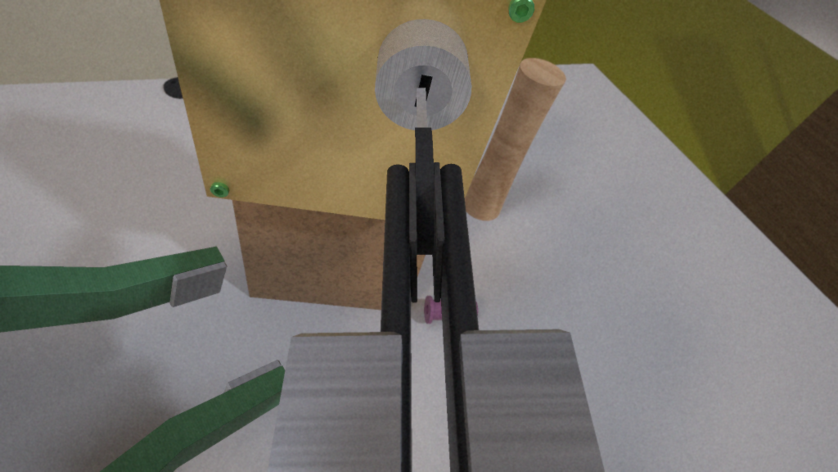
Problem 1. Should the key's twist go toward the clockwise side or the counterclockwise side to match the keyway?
clockwise
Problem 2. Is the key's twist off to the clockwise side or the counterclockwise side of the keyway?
counterclockwise
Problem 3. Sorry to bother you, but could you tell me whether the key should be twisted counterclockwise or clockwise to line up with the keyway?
Clockwise
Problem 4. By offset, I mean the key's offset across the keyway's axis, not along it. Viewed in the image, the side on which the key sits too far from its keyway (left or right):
Left
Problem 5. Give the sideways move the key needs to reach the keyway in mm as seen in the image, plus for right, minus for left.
+0.7 mm
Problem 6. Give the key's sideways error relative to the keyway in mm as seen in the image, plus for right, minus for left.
-0.7 mm
